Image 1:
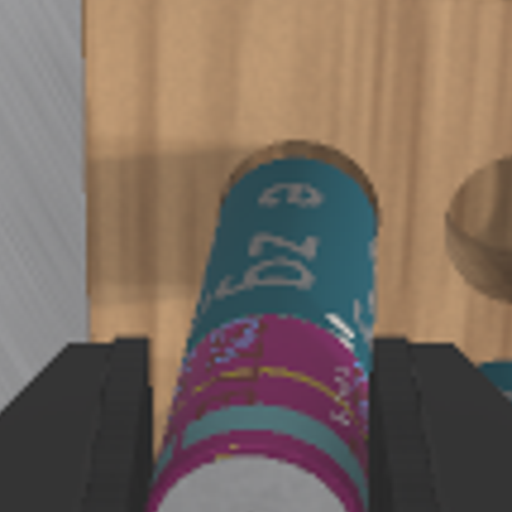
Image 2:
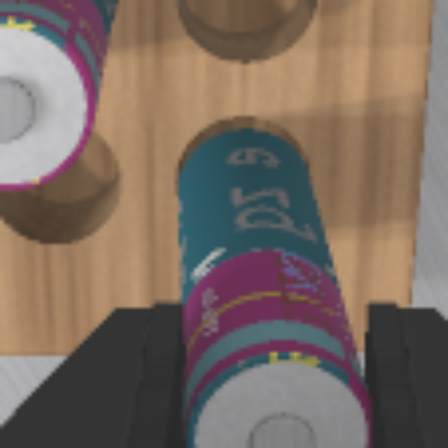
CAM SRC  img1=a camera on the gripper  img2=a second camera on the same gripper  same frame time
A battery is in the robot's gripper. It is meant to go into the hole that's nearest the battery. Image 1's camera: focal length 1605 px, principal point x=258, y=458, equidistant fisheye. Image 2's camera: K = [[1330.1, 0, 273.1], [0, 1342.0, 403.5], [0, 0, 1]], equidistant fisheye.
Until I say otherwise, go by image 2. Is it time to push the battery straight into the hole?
Yes. It's lined up and straight, so guide it straight in.
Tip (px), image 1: x=297, y=230
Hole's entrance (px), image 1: x=299, y=216
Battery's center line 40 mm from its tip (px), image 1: x=264, y=463
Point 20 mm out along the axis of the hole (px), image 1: x=287, y=312
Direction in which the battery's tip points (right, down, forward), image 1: [0.08, -0.52, 0.85]
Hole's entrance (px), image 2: x=243, y=180
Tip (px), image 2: x=244, y=190
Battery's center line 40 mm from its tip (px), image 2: x=271, y=373
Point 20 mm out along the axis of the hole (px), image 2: x=252, y=255
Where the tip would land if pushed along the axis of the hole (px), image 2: x=243, y=180
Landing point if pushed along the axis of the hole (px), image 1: x=299, y=217
